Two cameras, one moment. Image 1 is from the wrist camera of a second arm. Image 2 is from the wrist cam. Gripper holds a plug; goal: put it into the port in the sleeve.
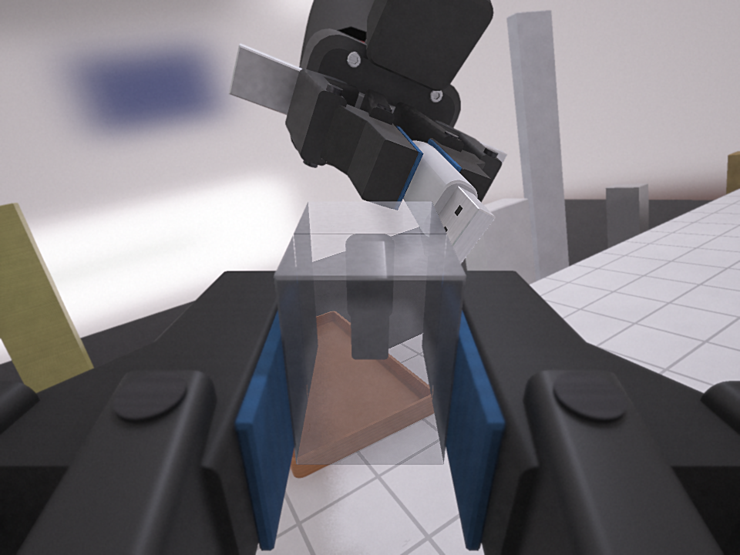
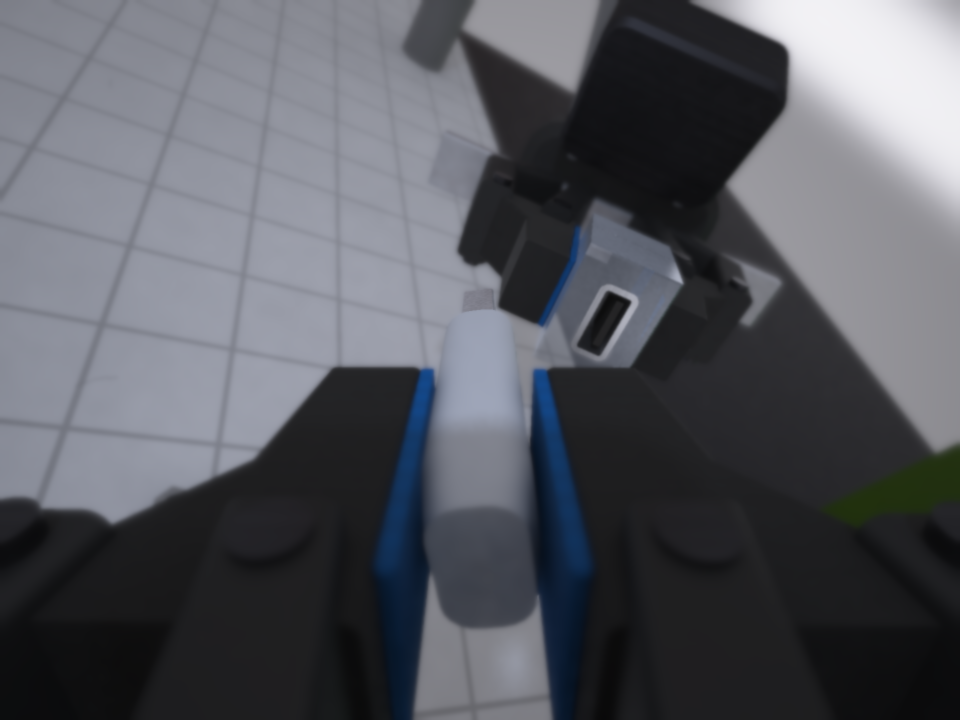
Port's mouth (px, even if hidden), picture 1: [370, 278]
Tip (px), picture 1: [469, 238]
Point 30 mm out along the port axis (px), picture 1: [370, 216]
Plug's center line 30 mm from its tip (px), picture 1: [427, 183]
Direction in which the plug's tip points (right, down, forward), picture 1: [0.16, 0.55, -0.82]
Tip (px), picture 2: [483, 326]
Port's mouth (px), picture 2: [603, 324]
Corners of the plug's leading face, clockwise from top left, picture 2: [463, 290], [493, 287], [502, 359], [474, 363]
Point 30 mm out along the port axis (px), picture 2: [602, 414]
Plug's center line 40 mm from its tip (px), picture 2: [482, 500]
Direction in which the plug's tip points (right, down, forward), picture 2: [0.01, -0.43, 0.90]
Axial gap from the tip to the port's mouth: 19 mm
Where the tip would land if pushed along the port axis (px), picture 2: [503, 284]
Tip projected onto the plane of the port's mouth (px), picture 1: [495, 283]
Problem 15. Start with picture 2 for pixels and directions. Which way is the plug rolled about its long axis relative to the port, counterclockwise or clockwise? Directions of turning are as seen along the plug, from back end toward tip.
Counterclockwise
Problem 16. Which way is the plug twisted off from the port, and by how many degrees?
Counterclockwise, 29°
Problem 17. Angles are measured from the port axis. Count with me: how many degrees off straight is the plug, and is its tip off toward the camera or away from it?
4 degrees, away from the camera.
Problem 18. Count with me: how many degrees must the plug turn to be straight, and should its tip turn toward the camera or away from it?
4 degrees, toward the camera.
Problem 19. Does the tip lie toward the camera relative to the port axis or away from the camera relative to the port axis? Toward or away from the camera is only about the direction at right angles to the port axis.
Toward
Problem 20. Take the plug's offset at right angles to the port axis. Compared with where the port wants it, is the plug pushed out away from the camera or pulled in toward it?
Pulled in
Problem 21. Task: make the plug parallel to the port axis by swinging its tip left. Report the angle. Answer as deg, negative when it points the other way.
-11
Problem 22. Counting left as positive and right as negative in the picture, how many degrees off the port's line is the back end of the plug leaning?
-11°
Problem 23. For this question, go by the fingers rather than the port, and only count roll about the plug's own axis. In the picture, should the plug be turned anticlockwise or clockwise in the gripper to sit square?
clockwise
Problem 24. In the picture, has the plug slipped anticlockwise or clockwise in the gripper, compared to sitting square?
anticlockwise
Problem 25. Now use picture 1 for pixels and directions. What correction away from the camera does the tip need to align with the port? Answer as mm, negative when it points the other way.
-7
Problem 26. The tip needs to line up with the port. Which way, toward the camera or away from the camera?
Toward
